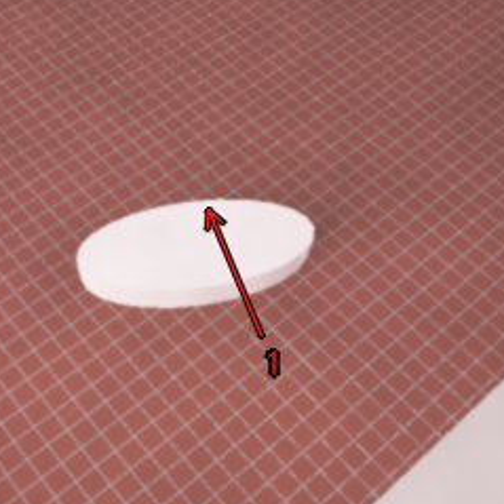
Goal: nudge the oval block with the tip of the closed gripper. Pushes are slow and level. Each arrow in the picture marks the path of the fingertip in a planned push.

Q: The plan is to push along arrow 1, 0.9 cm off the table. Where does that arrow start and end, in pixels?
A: From [261, 336] to [208, 210]

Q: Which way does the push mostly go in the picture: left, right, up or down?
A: up

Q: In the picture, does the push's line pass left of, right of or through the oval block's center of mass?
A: Right of it

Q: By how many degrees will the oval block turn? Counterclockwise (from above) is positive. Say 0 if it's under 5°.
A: 47
